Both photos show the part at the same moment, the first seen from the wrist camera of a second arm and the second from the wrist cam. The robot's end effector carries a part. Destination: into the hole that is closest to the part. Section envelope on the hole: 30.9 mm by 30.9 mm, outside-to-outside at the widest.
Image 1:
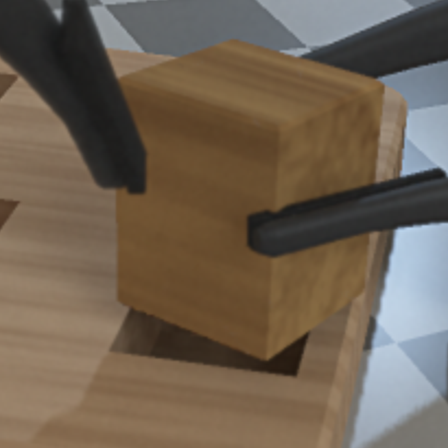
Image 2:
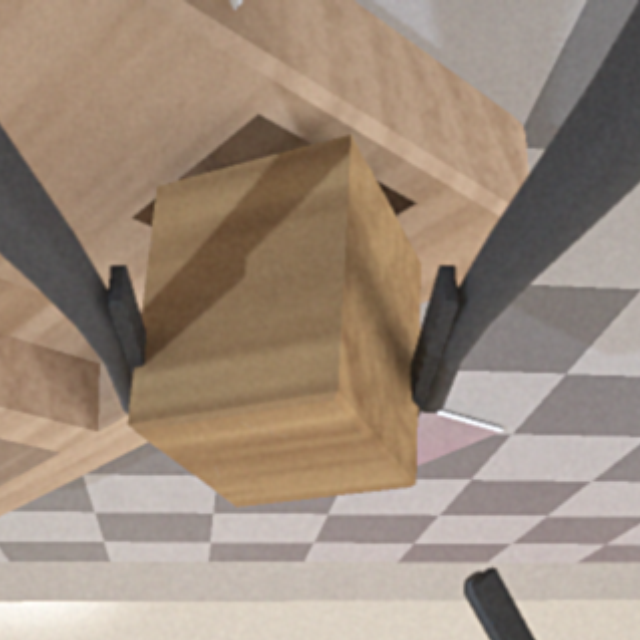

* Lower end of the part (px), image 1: [244, 300]
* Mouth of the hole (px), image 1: [223, 310]
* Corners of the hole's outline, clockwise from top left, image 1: [157, 251], [325, 274], [296, 377], [108, 351]
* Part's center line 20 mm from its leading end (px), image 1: [249, 191]
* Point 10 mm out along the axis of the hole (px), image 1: [223, 261]
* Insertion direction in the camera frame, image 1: [-0.09, 0.79, 0.60]
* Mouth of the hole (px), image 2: [273, 210]
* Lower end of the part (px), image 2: [295, 222]
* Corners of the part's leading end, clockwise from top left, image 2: [165, 184], [348, 134], [415, 257], [254, 291]
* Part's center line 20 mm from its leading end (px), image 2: [287, 340]
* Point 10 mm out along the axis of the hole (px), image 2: [274, 270]
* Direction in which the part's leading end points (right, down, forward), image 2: [0.05, -0.95, 0.31]
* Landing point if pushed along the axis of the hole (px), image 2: [295, 202]
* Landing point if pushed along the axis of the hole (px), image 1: [243, 317]

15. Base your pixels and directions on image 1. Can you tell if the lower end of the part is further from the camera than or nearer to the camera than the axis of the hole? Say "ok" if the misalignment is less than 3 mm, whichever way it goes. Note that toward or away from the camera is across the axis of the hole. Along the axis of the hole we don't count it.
ok

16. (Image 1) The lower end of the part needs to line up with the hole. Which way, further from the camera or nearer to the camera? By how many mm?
1.8 mm further

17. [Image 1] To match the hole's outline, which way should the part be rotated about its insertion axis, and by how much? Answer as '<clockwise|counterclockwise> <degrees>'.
counterclockwise 24

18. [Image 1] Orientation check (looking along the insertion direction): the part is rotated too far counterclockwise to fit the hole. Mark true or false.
False

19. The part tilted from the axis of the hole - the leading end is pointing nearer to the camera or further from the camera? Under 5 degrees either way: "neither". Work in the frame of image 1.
Nearer

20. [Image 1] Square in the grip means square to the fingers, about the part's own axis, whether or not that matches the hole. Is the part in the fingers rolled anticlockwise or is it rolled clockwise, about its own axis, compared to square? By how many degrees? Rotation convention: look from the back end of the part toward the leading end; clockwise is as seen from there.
25 degrees anticlockwise

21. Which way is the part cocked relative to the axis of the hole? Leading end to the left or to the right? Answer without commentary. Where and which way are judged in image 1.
Left

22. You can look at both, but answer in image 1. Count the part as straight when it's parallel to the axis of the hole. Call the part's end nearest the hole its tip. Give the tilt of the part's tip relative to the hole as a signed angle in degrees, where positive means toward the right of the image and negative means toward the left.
-2°
